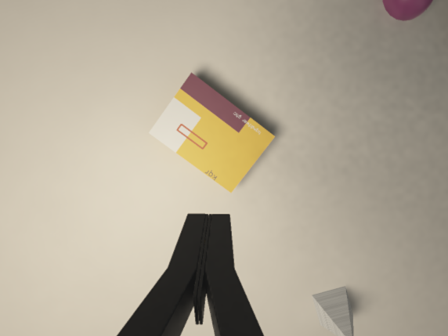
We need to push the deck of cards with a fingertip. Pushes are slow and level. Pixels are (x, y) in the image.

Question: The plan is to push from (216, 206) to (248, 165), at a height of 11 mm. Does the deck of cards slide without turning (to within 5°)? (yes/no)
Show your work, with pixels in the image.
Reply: In the image, it goes mostly up.
The center of mass is at (212, 134).
The push's line passes right of the center of mass.
Pushing up, right of the center of mass, turns it counterclockwise.
Answer: no
